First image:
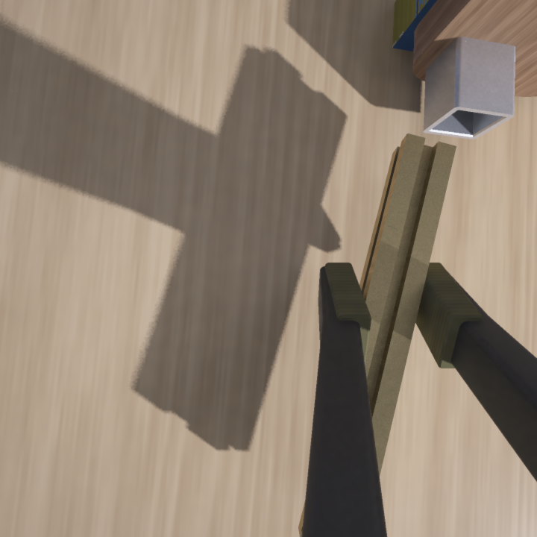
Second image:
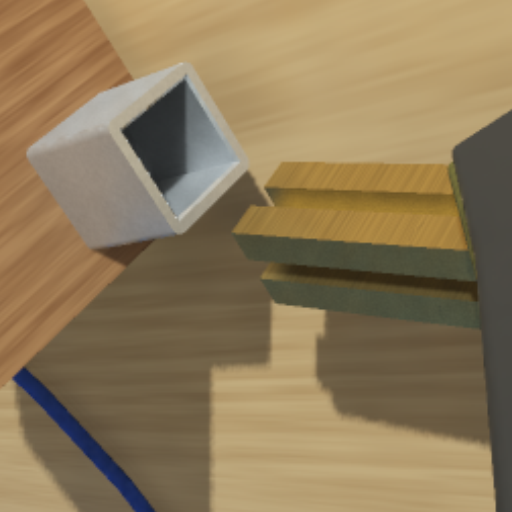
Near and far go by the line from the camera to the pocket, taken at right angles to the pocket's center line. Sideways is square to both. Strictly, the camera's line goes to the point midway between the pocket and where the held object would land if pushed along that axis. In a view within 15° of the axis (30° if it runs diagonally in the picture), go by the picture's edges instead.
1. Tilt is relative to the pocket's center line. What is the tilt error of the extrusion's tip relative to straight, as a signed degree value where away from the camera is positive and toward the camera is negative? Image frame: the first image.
+7°

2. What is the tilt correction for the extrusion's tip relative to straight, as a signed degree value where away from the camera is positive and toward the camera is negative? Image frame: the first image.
-7°

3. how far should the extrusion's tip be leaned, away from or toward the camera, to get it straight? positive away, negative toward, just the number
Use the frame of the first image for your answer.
-7°

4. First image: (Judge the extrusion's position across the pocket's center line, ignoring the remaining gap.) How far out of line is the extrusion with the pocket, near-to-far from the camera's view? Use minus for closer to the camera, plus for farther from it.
-11 mm

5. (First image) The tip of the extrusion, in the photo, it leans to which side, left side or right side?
right

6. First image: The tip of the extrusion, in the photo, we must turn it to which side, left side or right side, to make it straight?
left

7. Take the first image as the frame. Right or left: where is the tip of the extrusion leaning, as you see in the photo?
right

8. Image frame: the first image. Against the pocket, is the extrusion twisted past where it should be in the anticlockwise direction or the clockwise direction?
anticlockwise

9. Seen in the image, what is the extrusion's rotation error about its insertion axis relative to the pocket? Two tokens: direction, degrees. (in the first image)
anticlockwise 9

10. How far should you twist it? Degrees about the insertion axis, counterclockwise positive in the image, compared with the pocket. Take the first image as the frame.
-9

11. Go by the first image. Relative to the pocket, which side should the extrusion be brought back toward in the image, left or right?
Right

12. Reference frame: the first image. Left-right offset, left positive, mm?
13 mm
